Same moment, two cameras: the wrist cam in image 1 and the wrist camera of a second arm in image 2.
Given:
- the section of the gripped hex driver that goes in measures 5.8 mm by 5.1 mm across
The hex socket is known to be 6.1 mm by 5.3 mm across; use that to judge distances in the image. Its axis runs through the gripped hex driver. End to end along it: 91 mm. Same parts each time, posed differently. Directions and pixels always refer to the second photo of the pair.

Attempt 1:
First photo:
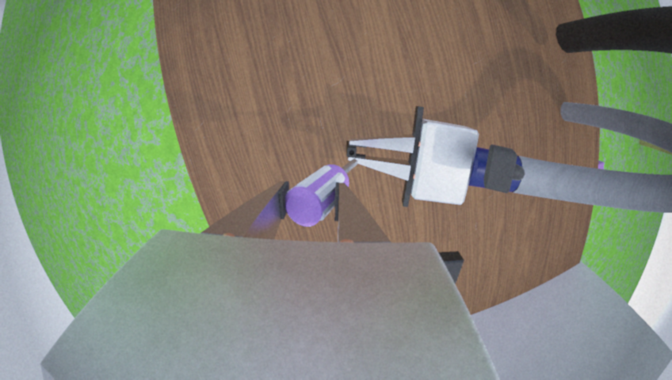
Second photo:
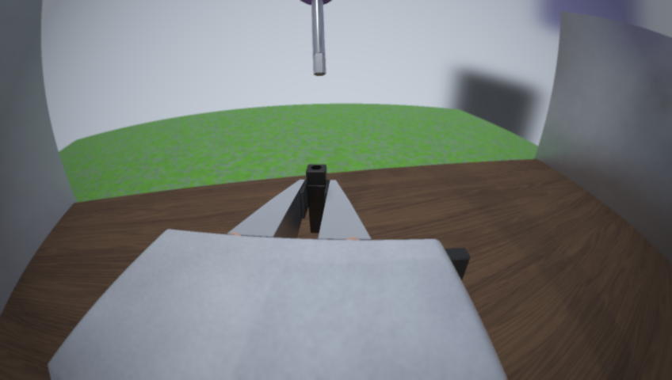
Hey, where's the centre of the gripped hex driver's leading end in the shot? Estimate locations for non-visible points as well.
(319, 74)
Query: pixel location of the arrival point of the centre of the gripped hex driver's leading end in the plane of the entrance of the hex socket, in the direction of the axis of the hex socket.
(322, 167)

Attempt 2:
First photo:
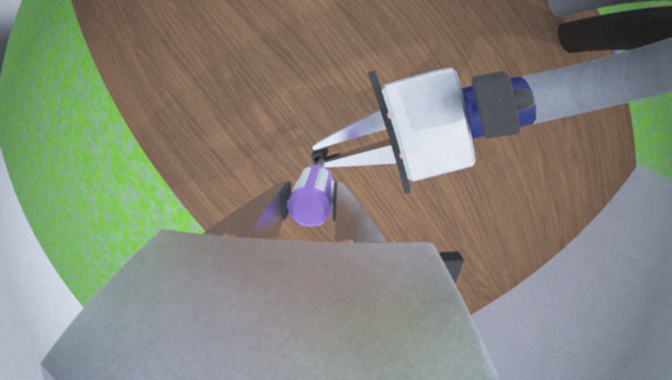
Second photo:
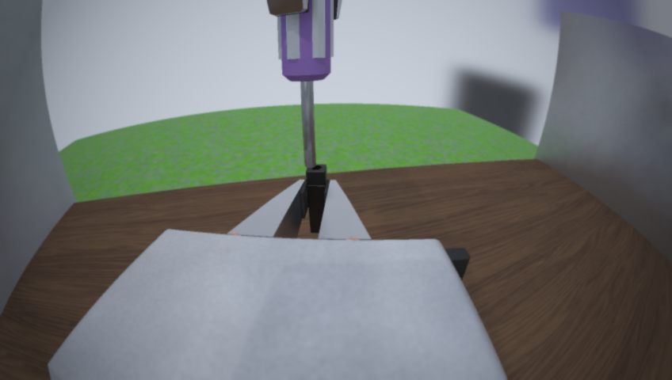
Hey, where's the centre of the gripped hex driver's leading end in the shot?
(310, 166)
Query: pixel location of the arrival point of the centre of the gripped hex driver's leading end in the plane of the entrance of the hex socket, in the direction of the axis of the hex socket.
(310, 169)
